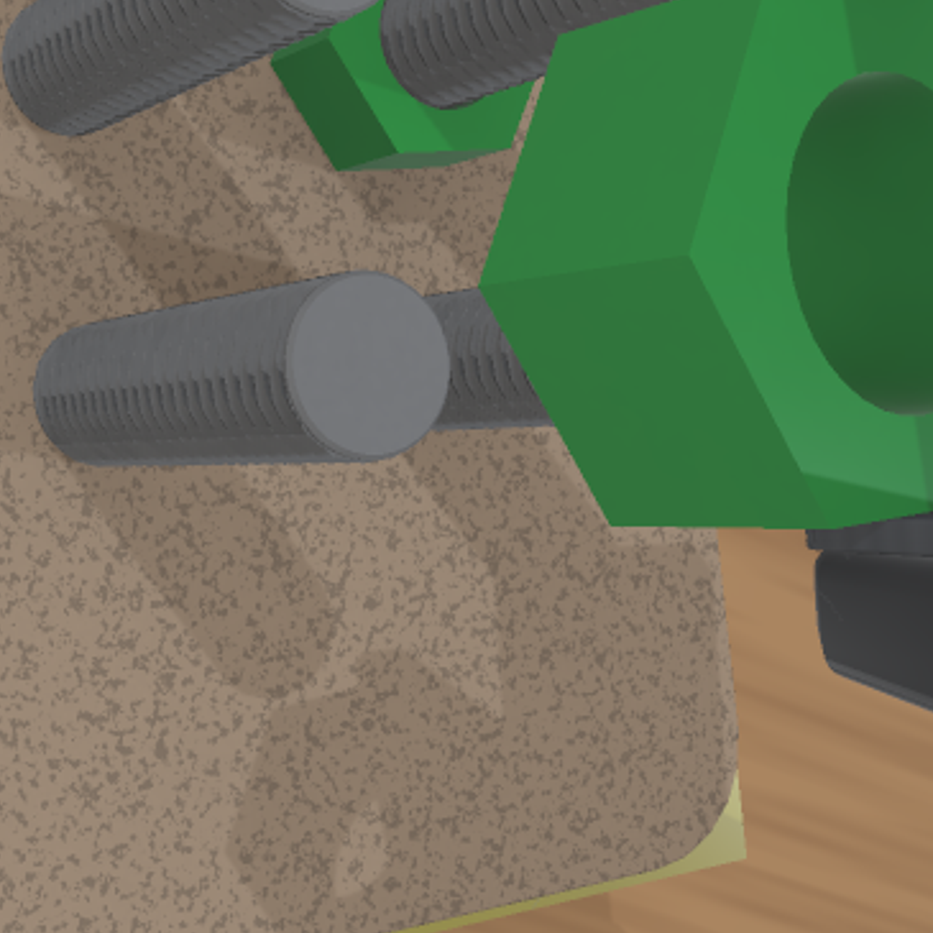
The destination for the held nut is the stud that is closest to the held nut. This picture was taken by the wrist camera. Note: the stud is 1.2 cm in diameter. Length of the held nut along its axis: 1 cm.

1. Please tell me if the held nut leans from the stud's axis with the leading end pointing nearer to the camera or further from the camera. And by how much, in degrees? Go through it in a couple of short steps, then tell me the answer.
If it were straight, the held nut would be seen about 41° from end-on
It's seen about 49° from end-on
Its rear end leans 49 - 41 = 8° further from the camera, so its leading end points nearer to the camera
Final answer: Nearer, 8°
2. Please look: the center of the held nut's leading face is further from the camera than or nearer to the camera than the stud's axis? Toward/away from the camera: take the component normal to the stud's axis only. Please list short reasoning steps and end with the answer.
Leading end at (676, 273), stud at (372, 364)
Gap along the axis ≈ 35.3 mm
Pushed straight on, it lands at (261, 336)
Its miss has a component of 105.8 px nearer to the camera
Scale that way ≈ 14.65 px/mm
Offset = 105.8 / 14.65 = 7.2 mm
Final answer: Nearer
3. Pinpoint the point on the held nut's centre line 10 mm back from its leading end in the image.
(896, 243)
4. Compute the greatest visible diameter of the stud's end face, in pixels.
191 px
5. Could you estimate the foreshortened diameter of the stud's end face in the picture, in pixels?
163 px
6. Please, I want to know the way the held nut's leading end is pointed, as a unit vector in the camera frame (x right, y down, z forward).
[-0.50, 0.08, 0.86]
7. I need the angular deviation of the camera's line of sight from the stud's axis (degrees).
32°
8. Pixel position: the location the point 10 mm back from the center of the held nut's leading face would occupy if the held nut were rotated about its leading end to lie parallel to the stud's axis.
(870, 244)
